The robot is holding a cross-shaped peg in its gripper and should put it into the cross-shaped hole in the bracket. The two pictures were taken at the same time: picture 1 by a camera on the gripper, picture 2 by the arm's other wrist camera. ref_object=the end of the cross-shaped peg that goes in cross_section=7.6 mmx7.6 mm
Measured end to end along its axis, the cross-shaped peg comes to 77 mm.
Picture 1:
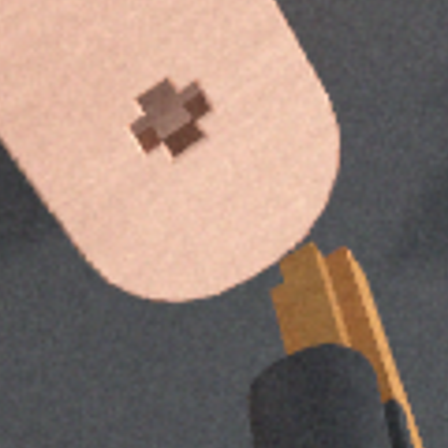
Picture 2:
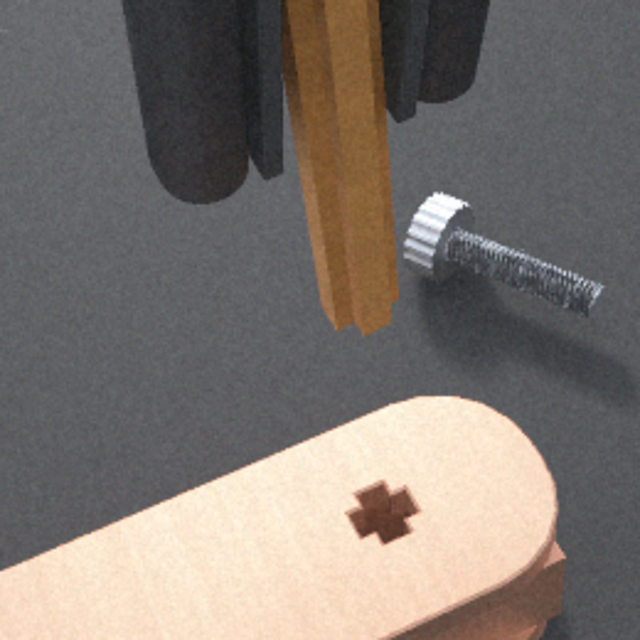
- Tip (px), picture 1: (316, 280)
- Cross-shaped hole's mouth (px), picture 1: (171, 120)
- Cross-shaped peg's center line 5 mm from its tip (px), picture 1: (325, 310)
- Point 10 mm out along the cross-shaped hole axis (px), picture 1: (197, 161)
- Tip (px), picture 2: (360, 304)
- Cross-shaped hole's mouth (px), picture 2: (383, 512)
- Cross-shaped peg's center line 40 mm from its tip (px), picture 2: (330, 52)
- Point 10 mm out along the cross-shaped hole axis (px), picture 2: (378, 468)
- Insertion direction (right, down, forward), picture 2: [0.11, 0.67, 0.73]
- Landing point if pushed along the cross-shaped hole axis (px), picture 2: (381, 489)
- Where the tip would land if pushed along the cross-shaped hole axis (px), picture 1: (202, 112)

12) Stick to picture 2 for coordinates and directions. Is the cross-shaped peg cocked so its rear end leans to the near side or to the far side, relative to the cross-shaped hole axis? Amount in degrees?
Near side, 10 degrees

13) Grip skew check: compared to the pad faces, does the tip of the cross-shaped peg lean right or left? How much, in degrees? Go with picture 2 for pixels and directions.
Right, 4 degrees

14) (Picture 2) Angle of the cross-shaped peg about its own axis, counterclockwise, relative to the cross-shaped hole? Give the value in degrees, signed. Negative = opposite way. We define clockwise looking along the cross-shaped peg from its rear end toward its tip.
4

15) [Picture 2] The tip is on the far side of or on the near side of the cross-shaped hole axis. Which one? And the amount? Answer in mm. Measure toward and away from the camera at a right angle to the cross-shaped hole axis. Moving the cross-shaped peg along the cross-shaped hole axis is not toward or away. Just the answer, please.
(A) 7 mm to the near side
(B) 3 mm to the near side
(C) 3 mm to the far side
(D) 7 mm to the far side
C
